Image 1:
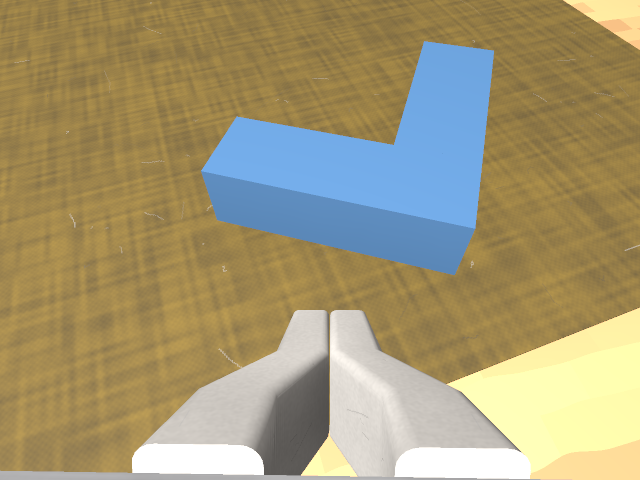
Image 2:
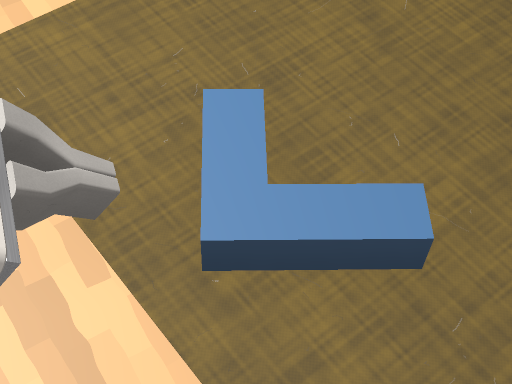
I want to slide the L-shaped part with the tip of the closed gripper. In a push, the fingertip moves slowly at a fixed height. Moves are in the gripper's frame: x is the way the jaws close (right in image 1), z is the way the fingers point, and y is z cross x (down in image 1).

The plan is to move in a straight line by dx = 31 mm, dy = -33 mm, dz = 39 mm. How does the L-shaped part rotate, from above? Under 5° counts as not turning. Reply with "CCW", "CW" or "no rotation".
CCW

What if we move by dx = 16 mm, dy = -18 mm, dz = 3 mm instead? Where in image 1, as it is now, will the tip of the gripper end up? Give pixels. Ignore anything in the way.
(394, 277)
